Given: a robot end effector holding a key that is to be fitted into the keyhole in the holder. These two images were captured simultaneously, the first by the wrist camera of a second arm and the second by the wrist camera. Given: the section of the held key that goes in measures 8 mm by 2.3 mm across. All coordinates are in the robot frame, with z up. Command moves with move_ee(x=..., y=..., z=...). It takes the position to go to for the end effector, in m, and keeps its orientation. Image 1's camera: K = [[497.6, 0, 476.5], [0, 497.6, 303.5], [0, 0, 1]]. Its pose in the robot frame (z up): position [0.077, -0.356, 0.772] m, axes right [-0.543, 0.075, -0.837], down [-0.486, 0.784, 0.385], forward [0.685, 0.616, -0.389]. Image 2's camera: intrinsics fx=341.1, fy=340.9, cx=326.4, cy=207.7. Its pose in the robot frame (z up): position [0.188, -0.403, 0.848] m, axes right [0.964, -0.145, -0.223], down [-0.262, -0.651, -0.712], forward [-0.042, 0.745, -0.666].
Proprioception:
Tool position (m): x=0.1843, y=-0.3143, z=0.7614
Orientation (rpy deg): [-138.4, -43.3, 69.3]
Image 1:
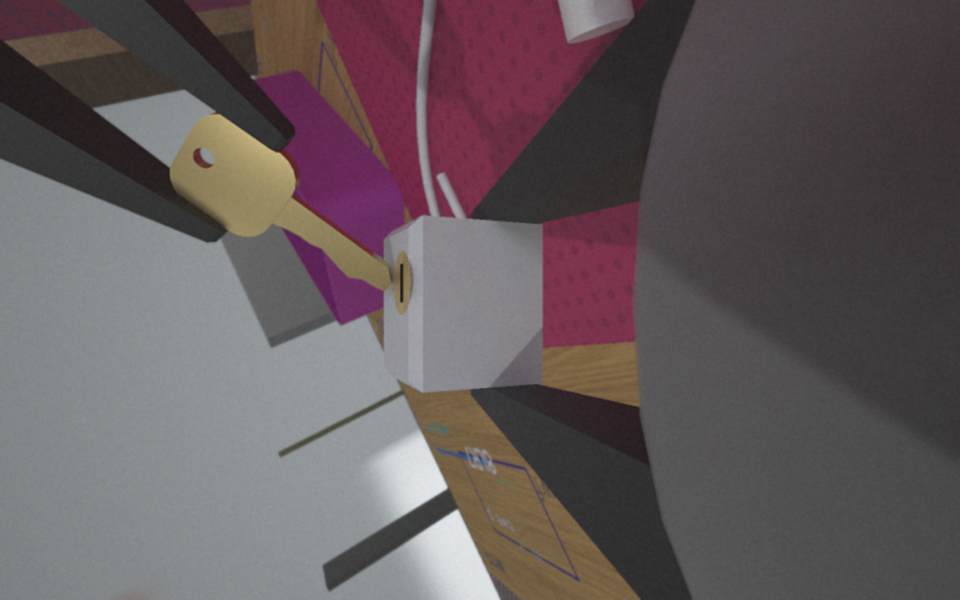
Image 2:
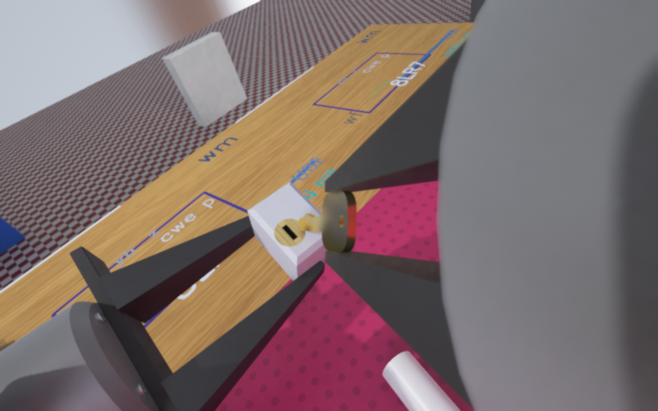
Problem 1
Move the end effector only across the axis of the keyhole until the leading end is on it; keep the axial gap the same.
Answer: move_ee(x=0.1785, y=-0.3183, z=0.7614)
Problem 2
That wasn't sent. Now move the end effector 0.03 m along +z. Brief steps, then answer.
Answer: Now at x=0.1843, y=-0.3143, z=0.7614
Move by x=0.0000, y=0.0000, z=0.0300
x: 0.1843 + 0.0000 = 0.1843
y: -0.3143 + 0.0000 = -0.3143
z: 0.7614 + 0.0300 = 0.7914
Final answer: move_ee(x=0.1843, y=-0.3143, z=0.7914)
